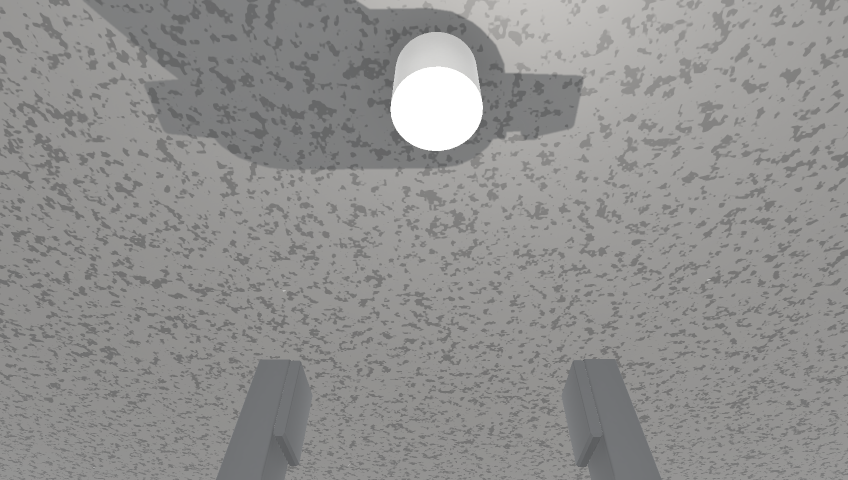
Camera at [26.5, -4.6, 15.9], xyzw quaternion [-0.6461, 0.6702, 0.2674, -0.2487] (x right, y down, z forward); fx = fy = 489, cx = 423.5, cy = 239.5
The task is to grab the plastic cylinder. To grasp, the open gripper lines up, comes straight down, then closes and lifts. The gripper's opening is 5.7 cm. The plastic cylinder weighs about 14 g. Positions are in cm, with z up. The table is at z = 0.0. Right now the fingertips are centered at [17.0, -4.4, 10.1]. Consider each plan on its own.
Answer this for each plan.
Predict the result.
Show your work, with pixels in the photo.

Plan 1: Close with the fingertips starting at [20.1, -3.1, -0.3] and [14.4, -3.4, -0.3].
Open fingertips: [395, 51] and [413, 188]
Their height above the table: -0.3 cm
Way in: a finger hits the plastic cylinder at [413, 88].
Answer: A finger hits the plastic cylinder on the way in.

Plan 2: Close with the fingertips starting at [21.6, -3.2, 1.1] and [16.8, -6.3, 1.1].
Open fingertips: [390, 20] and [489, 156]
Their height above the table: 1.1 cm
Way in: clear.
The fingers overlap it by 1.5 cm from their tips.
Width at the pads: 2.7 cm
Once gripped, the pads press on it head-on.
Weight: about 14 g
Center of mass: [436, 91], 0.1 cm horizontally from the middle of where it's gripped
The pads can hold that.
Answer: It's held firmly, and lifts cleanly.

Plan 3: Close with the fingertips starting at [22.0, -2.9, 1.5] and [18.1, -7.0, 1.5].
Open fingertips: [376, 10] and [512, 131]
Their height above the table: 1.5 cm
Way in: clear.
The fingers overlap it by 1.1 cm from their tips.
Width at the pads: 2.6 cm
Once gripped, the pads press on it about 5° from head-on.
Weight: about 14 g
Center of mass: [436, 91], 0.8 cm horizontally from the middle of where it's gripped
The pads can hold that.
Answer: It's held firmly, and lifts cleanly.
